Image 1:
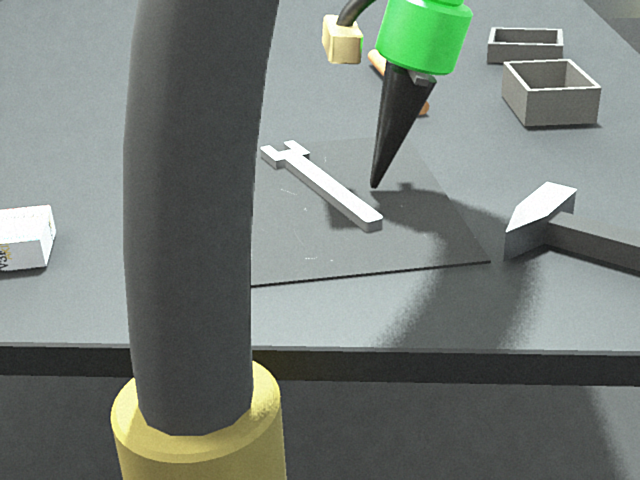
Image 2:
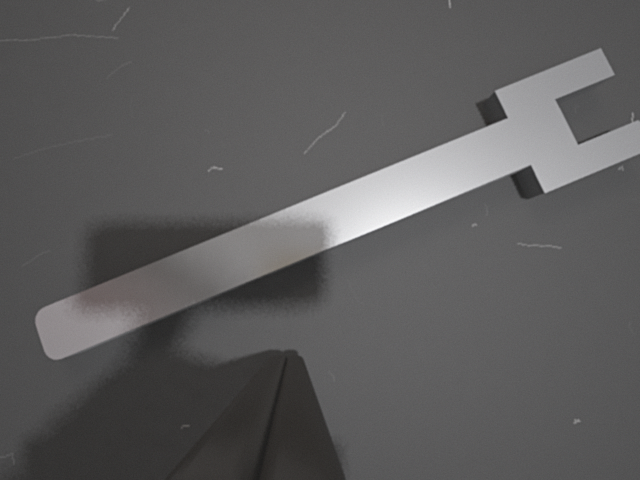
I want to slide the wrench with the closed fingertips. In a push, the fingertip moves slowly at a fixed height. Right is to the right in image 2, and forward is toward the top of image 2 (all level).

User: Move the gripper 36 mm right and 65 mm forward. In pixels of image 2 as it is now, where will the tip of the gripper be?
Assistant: (403, 151)

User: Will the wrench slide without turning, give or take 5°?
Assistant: Yes.

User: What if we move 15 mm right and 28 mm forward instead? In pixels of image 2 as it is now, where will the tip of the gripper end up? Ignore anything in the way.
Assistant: (336, 269)
